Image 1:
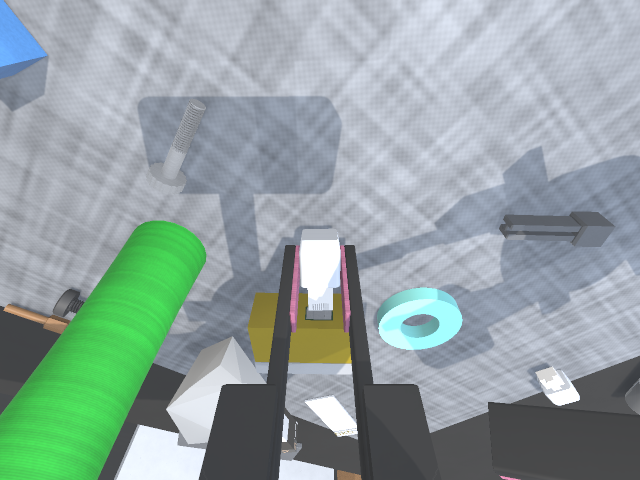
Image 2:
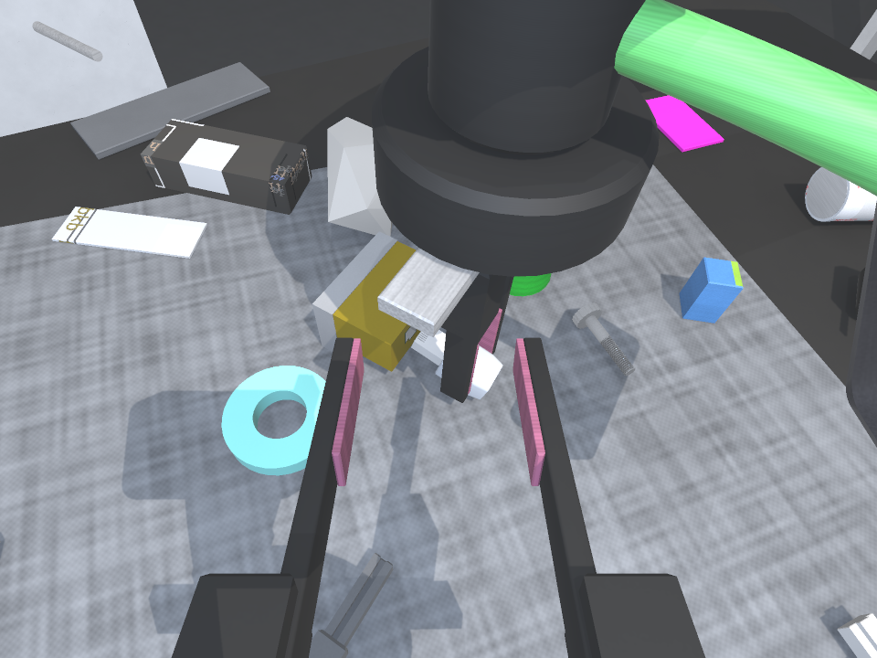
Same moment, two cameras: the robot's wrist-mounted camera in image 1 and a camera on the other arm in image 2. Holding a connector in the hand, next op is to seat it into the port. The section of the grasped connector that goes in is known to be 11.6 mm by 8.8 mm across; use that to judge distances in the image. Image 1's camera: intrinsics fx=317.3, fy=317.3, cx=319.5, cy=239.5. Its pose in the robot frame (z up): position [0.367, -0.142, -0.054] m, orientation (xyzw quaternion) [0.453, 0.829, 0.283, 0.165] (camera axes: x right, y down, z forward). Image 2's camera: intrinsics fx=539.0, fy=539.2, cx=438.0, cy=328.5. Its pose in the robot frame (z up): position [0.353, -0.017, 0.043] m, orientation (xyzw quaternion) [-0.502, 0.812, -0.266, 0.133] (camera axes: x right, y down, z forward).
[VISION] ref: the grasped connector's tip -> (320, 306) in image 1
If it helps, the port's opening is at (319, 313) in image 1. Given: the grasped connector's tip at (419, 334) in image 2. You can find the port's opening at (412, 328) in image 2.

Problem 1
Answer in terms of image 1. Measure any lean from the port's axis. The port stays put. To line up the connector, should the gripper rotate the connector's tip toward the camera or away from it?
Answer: Rotate the tip 14° away from the camera.

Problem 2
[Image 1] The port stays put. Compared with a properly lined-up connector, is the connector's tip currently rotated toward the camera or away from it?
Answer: The tip is rotated 14° toward the camera.

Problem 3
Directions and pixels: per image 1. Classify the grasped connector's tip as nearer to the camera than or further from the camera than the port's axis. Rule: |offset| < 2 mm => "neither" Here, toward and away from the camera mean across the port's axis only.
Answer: neither

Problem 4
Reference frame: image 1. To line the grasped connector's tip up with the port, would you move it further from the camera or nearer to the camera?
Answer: nearer
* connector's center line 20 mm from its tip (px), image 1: (320, 270)
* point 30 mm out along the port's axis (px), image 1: (318, 268)
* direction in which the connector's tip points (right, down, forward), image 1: [0.01, 0.91, 0.42]
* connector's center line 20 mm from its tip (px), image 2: (456, 359)
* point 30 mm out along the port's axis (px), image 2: (472, 359)
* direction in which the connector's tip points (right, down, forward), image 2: [-0.83, -0.55, 0.04]
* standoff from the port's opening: 4 mm
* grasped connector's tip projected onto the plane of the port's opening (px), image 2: (411, 330)
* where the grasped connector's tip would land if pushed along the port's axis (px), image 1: (320, 311)
